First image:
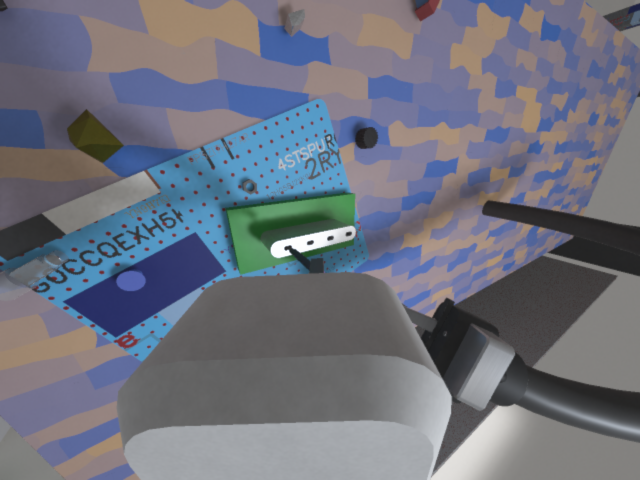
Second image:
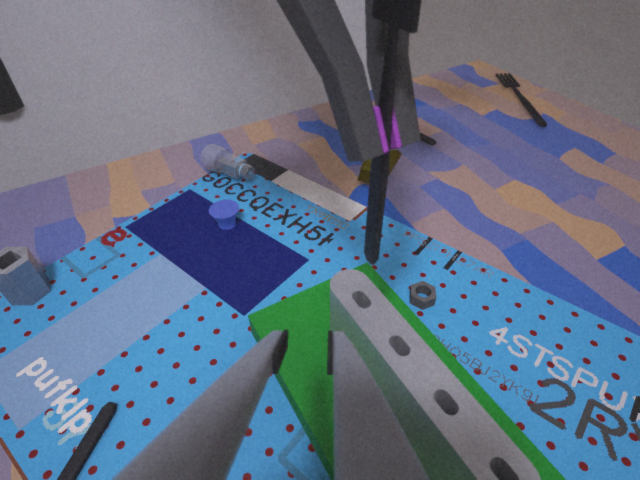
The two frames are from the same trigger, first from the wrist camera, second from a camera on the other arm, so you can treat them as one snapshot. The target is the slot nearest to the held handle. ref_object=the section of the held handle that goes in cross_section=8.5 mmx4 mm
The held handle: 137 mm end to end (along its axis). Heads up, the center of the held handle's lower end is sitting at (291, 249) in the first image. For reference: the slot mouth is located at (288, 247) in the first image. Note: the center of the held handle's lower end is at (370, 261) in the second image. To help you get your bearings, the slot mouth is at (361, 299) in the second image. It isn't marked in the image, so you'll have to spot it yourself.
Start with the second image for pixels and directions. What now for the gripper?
Shift the held handle 0.26 cm to the left and 0.65 cm toward the viewer. Then guide it straight in.
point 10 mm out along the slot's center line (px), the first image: (291, 250)
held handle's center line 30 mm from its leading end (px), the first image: (302, 259)
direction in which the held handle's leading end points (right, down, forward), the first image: [-0.49, -0.33, 0.81]
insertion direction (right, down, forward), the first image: [-0.49, -0.33, 0.81]
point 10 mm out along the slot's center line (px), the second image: (362, 285)
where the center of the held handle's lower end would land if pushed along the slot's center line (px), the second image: (367, 289)
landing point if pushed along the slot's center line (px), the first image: (284, 243)
